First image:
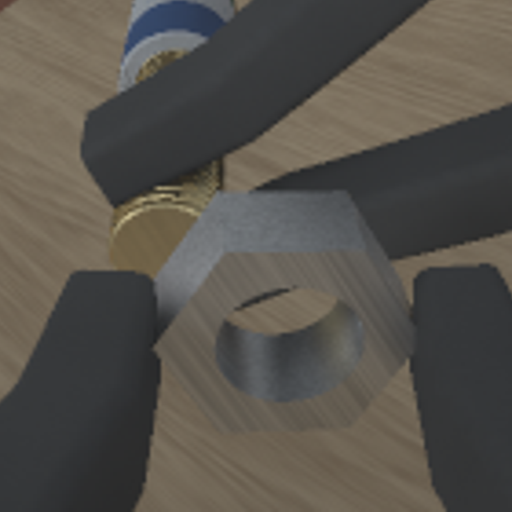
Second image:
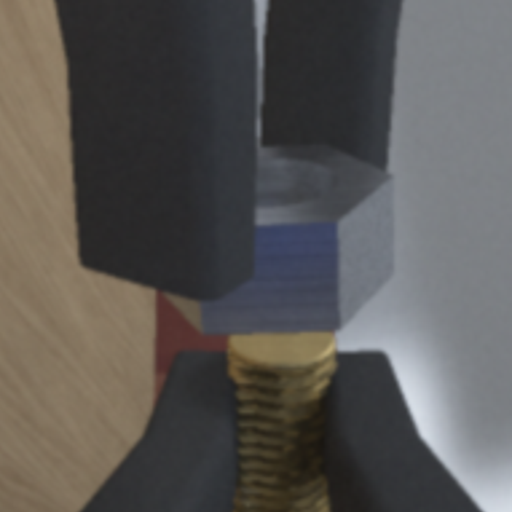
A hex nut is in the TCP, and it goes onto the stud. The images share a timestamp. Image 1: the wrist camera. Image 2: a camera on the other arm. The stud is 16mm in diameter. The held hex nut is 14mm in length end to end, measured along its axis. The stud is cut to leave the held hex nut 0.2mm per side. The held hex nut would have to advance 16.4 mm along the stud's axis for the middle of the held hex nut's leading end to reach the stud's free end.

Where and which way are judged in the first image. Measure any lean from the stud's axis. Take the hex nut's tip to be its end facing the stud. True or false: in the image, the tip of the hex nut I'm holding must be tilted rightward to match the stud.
True

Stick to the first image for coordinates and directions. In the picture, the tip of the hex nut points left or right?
left

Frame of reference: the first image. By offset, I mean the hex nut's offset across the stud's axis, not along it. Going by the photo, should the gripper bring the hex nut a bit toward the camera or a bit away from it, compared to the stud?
A bit away from the camera, 6.0 mm.
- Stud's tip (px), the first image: (166, 253)
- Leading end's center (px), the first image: (276, 281)
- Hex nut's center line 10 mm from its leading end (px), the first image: (286, 328)
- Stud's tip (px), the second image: (281, 338)
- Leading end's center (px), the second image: (272, 282)
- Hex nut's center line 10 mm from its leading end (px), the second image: (268, 209)
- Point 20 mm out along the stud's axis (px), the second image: (281, 213)
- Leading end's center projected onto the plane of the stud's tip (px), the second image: (272, 392)
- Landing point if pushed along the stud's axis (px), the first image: (270, 215)

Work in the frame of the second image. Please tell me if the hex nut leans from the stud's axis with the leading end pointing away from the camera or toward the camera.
Away

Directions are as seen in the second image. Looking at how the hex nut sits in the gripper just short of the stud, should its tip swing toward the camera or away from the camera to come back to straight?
Its tip should swing 2° toward the camera.
